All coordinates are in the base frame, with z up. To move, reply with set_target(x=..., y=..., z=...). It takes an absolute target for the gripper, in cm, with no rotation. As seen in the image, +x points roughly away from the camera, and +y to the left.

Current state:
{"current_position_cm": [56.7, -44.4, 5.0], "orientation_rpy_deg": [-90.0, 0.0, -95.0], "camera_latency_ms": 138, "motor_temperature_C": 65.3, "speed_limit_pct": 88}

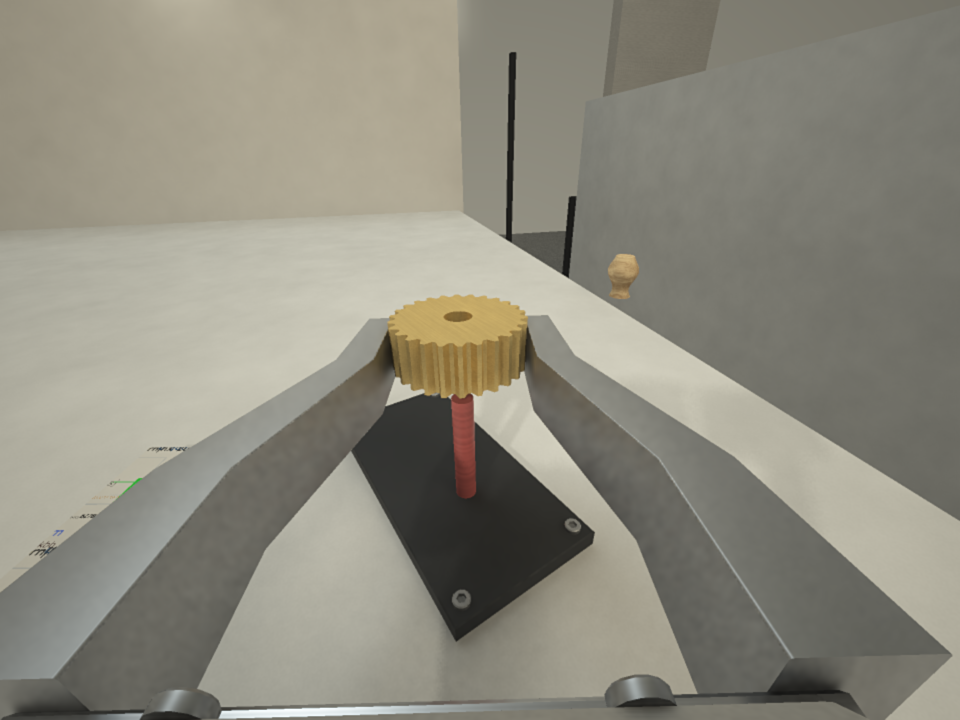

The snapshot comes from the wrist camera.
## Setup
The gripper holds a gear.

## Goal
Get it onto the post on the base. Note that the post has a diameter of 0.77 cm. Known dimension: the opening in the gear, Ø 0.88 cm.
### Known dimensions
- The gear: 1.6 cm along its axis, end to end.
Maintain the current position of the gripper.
set_target(x=56.7, y=-44.4, z=5.0)
